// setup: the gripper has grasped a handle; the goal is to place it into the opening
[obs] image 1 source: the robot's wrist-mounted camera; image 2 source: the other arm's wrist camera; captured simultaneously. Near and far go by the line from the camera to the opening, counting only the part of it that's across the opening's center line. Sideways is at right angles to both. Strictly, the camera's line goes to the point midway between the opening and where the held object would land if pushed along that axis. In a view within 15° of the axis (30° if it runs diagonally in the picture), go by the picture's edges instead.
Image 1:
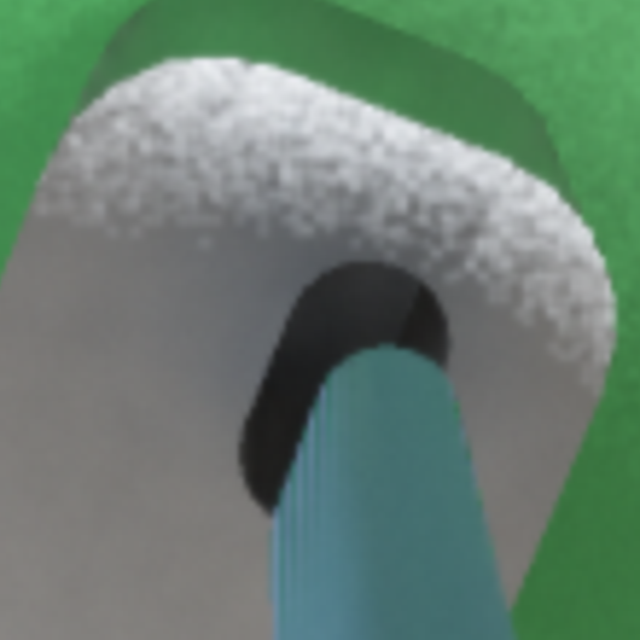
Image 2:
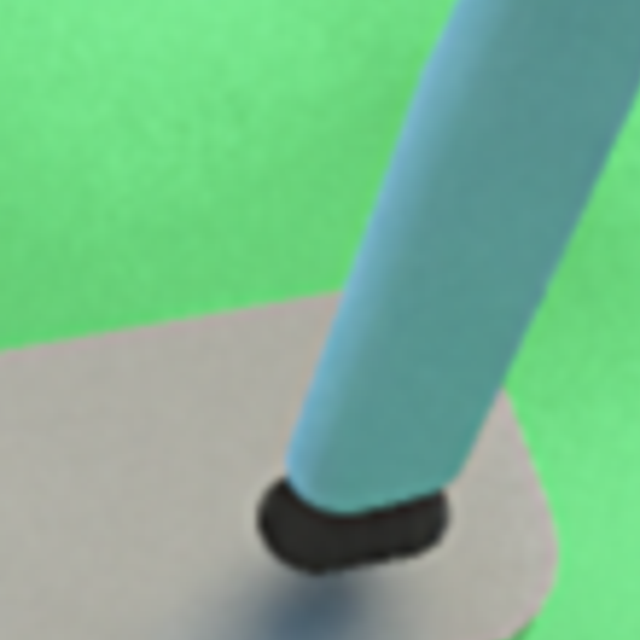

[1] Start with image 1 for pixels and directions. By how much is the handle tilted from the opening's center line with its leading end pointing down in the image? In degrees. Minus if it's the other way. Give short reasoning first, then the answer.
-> Leading end at (362, 460)
30 mm back along its center line: (380, 605)
If it were straight, that would be at (369, 600)
The difference has a component of 5.0 px down in the image
At about 22.7 px/mm, that's 5.0 / 22.7 = 0.2 mm
Its back end leans asin(0.2 / 30) = 0° that way
So: 0
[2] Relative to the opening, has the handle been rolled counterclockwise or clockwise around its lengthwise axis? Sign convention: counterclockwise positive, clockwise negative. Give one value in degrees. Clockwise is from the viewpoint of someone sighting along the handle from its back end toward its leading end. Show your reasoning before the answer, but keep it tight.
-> Across its leading end, its midline runs from (322, 446) to (402, 474)
Matched to the opening, that would run from (323, 444) to (402, 475)
So it's rolled about 2° counterclockwise
So: 2
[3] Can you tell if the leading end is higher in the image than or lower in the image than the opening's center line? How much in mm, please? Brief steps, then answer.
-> Leading end at (362, 460), opening at (344, 398)
Gap along the axis ≈ 8.9 mm
Pushed straight in, it lands at (361, 425)
Its miss has a component of 27.3 px down in the image
Scale that way ≈ 18.91 px/mm
Offset = 27.3 / 18.91 = 1.4 mm
So: lower, 1.4 mm
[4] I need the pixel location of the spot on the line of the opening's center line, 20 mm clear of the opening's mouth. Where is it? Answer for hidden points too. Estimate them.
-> (346, 477)
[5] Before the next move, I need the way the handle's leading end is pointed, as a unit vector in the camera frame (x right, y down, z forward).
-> [-0.01, -0.16, 0.99]
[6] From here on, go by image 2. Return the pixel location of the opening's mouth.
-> (353, 515)
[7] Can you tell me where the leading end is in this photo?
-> (366, 480)
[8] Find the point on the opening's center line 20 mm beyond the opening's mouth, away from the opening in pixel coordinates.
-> (402, 389)
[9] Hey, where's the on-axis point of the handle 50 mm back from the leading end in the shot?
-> (516, 119)
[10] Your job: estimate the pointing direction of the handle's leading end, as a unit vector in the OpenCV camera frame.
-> [0.00, 0.51, 0.86]
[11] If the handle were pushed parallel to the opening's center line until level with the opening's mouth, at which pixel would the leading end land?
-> (345, 533)
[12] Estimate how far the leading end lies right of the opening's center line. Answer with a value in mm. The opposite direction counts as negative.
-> 0.0
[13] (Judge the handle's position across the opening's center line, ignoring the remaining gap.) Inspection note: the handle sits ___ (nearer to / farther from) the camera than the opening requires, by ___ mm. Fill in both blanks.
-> Nearer to, 1.7 mm
